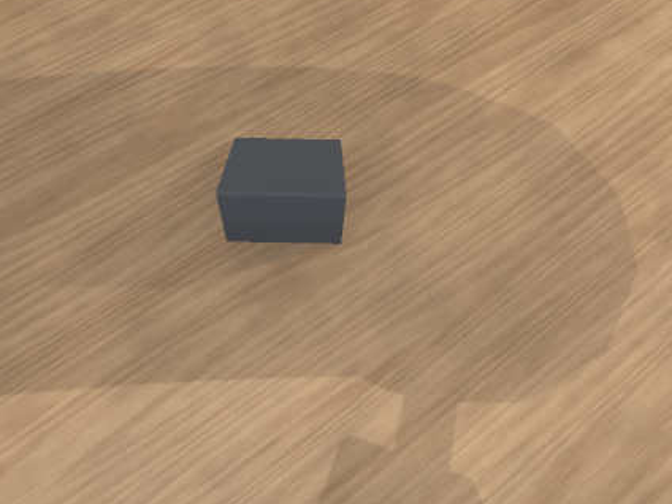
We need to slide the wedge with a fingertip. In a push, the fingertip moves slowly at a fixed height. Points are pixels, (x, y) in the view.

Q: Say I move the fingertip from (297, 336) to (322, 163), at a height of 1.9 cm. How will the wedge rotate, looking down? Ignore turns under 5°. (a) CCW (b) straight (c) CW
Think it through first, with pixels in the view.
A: In the view, it goes mostly up.
The center of mass is at (284, 189). Projected to the push's height, it's at (284, 184).
The push's line passes right of the center of mass.
Pushing up, right of the center of mass, turns it counterclockwise.
Answer: a
